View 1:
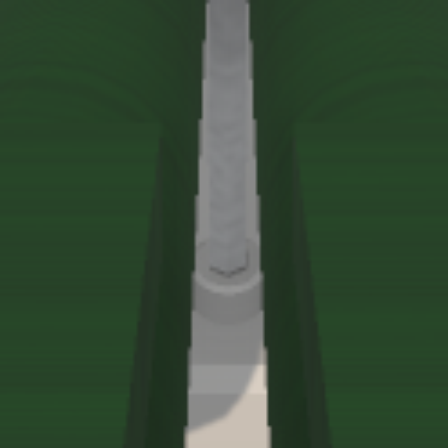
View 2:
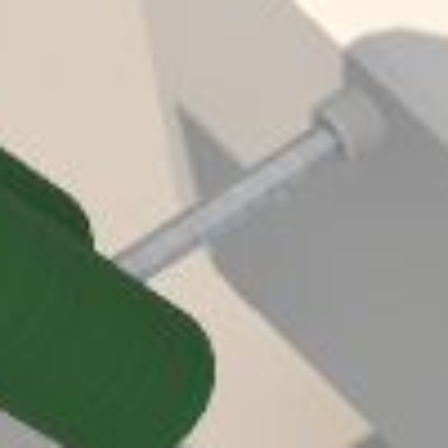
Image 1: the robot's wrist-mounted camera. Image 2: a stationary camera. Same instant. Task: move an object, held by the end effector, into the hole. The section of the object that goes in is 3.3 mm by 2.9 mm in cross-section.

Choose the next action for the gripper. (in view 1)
It's lined up and straight, so push it straight in.
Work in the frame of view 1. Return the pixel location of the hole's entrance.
[228, 260]
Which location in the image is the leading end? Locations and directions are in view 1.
[227, 258]
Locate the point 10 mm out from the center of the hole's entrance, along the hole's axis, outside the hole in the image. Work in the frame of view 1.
[228, 169]
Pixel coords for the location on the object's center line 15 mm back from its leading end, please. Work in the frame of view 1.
[227, 120]
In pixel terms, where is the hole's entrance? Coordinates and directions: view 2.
[329, 137]
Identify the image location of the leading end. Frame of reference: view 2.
[328, 138]
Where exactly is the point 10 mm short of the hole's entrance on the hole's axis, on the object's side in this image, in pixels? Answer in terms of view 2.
[235, 199]
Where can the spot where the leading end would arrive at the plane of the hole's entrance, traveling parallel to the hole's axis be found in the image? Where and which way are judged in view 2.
[330, 138]
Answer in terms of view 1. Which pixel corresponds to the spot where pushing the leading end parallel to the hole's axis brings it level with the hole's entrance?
[227, 260]
